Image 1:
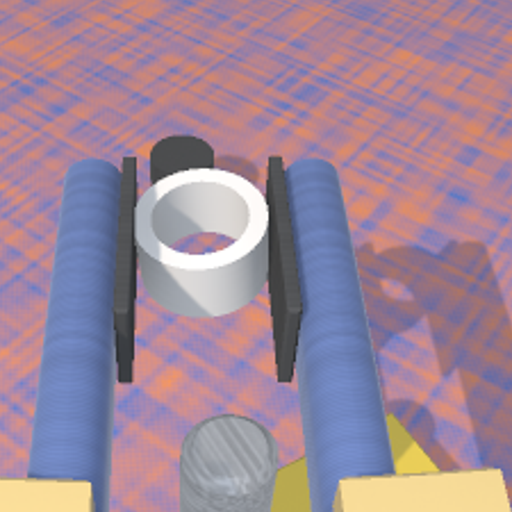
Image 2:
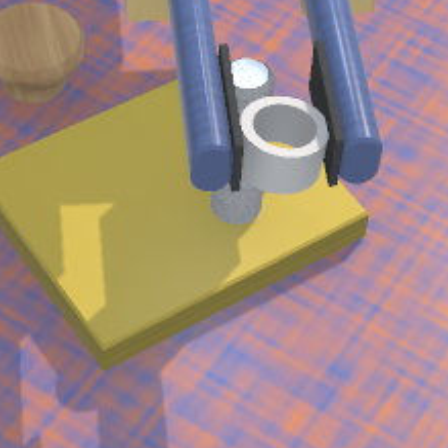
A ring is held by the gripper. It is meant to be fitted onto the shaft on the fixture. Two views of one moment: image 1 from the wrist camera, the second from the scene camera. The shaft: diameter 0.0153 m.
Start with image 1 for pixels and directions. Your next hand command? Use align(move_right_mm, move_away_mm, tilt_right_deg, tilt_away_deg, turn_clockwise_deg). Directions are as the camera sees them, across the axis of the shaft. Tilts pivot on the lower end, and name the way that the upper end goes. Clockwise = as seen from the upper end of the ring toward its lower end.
align(5.7, -35.5, 5, 5, 0)
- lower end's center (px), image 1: [205, 267]
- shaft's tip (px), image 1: [230, 446]
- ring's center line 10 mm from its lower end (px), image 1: [201, 229]
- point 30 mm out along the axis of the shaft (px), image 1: [240, 319]
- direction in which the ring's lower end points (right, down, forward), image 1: [0.09, 0.75, 0.66]
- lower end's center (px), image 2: [277, 164]
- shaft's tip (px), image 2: [247, 73]
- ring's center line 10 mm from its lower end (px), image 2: [283, 135]
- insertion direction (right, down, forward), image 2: [-0.07, 0.64, 0.76]
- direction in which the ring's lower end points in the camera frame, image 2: [-0.14, 0.71, 0.69]
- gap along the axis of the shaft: 3.4 mm
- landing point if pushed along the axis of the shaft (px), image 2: [276, 172]
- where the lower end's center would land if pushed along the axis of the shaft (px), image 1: [204, 280]
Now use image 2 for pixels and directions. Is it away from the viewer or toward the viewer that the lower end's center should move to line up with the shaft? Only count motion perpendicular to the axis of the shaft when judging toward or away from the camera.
away
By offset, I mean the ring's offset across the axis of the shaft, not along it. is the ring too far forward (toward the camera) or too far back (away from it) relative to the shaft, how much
too far forward, 34.5 mm
